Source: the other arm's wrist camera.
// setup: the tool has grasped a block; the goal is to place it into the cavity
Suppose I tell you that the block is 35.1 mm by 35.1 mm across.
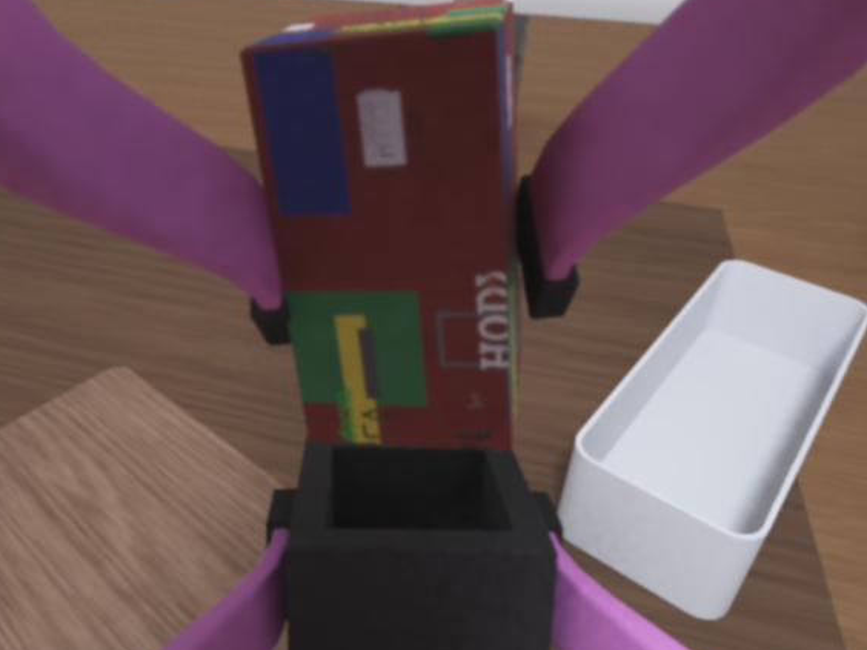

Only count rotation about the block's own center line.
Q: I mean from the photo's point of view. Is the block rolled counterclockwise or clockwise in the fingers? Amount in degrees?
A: Clockwise, 14 deg
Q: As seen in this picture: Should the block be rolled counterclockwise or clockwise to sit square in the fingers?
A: Counterclockwise
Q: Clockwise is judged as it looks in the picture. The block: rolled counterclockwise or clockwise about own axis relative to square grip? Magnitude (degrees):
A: Clockwise, 14 deg
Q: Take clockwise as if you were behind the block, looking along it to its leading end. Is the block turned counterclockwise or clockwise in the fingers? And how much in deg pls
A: Clockwise, 14 deg
